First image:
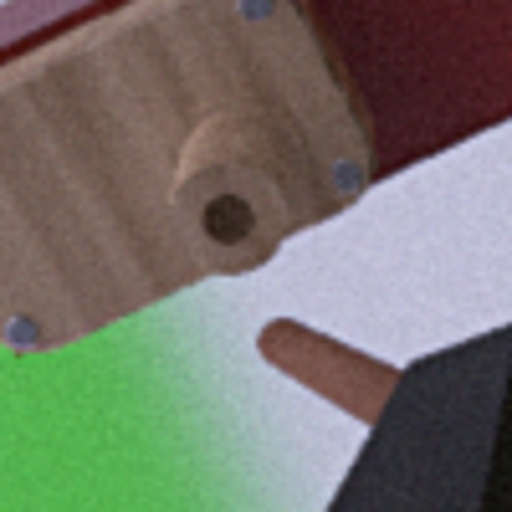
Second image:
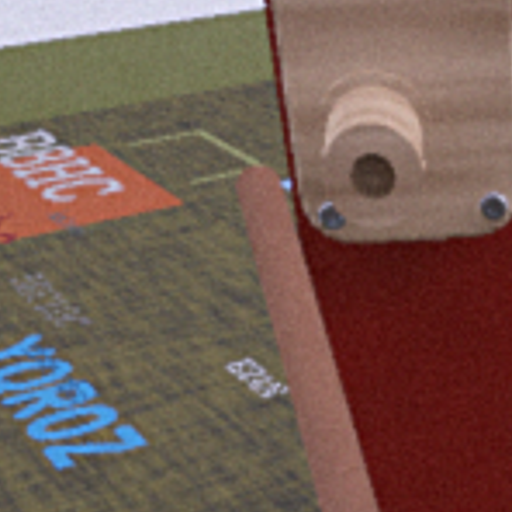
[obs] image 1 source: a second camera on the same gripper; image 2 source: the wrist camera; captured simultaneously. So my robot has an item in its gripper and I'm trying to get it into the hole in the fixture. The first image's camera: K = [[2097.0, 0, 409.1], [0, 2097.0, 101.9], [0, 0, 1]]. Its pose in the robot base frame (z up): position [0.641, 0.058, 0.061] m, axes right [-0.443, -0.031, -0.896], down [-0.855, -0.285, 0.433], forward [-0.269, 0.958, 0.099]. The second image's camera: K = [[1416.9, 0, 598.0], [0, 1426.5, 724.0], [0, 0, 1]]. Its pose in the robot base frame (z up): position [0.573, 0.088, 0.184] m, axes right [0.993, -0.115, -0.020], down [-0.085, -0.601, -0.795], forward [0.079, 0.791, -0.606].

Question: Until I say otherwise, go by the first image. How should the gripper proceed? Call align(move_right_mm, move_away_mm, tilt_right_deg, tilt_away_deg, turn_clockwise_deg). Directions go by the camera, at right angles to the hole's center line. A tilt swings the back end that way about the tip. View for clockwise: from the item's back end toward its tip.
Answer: align(-8.9, -15.0, -9, 19, 0)
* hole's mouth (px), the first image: [228, 219]
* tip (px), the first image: [282, 342]
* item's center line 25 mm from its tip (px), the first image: [316, 360]
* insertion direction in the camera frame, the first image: [-0.03, -0.28, 0.96]
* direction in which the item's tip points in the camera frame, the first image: [-0.22, 0.02, 0.97]
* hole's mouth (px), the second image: [372, 176]
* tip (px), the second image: [258, 185]
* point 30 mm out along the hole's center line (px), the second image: [370, 239]
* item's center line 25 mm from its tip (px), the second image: [287, 287]
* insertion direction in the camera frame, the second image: [-0.11, -0.60, 0.79]
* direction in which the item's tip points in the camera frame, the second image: [-0.29, -0.79, 0.54]
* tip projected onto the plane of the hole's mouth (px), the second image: [260, 177]
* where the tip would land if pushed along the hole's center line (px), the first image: [283, 330]
